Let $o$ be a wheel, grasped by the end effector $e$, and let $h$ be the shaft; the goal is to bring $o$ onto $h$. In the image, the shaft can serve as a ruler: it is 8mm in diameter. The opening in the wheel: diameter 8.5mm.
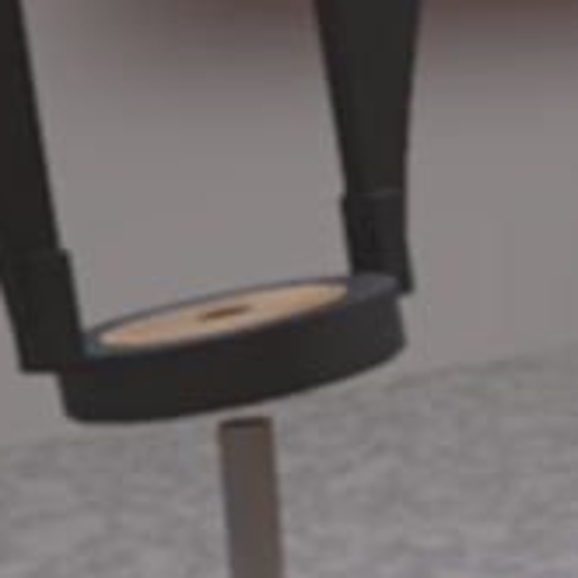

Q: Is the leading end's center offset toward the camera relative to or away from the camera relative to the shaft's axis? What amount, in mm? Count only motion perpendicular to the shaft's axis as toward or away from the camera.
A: Hard to tell from this view: somewhere between 6.0 mm toward and 5.0 mm away. A closer look or another angle would help.

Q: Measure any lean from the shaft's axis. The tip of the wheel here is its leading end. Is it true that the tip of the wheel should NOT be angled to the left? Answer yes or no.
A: no

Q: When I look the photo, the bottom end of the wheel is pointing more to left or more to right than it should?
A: right

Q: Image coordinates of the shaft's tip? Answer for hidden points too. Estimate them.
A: (244, 421)

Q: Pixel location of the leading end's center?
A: (239, 380)

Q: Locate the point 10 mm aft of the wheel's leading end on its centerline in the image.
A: (224, 313)

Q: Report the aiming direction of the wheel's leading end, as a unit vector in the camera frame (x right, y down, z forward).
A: [0.17, 0.97, 0.17]

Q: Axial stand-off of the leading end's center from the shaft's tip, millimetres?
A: 5.6 mm

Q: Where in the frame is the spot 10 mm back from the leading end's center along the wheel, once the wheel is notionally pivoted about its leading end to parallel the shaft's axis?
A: (233, 312)

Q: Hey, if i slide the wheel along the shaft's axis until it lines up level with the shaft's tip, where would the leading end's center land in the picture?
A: (242, 419)
